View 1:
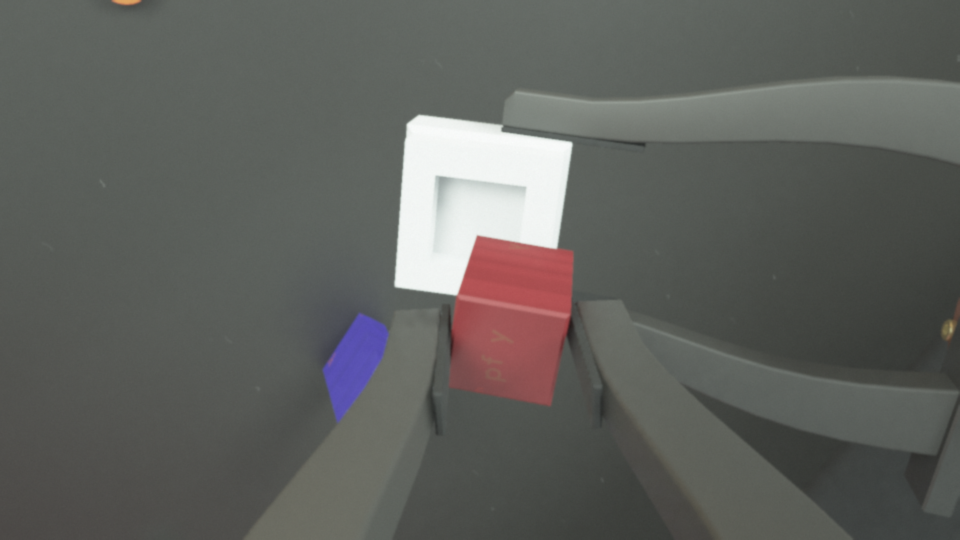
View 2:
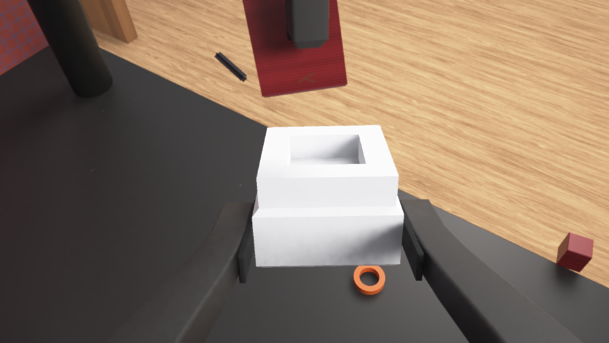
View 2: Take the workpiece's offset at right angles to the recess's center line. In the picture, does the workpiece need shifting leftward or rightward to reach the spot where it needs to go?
It needs shifting rightward.
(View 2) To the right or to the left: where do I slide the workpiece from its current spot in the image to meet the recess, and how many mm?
To the right, 4.0 mm
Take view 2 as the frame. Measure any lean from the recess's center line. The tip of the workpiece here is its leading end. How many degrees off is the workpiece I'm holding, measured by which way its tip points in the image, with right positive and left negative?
8°
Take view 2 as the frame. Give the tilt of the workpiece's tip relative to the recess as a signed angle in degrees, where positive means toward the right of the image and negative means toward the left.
+8°
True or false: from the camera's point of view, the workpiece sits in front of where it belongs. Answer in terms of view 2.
True
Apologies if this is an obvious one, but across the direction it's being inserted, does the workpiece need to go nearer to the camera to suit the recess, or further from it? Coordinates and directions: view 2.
further
